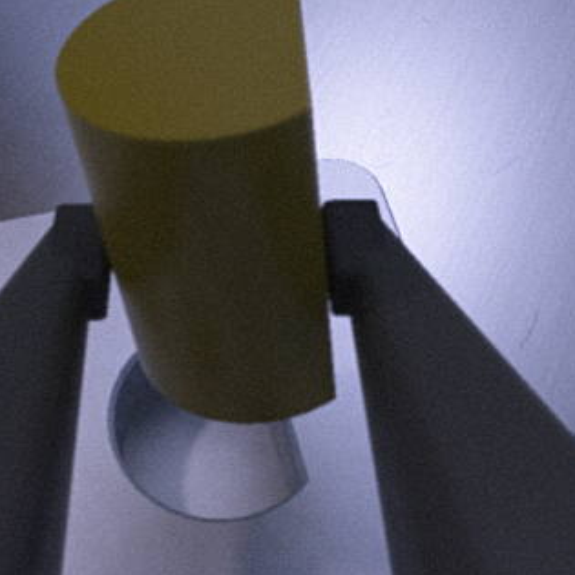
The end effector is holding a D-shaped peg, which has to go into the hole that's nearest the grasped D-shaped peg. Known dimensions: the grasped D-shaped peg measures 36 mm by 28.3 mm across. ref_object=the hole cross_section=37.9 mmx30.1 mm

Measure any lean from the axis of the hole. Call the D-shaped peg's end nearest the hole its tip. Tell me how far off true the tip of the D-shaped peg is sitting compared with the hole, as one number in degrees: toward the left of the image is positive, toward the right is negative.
-9°
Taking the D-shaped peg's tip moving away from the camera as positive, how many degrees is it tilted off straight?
-14°
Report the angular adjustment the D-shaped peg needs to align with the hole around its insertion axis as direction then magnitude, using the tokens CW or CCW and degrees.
CCW 12
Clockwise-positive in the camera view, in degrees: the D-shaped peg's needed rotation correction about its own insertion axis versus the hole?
-12°
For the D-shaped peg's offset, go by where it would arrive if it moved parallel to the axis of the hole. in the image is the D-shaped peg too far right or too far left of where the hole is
too far right
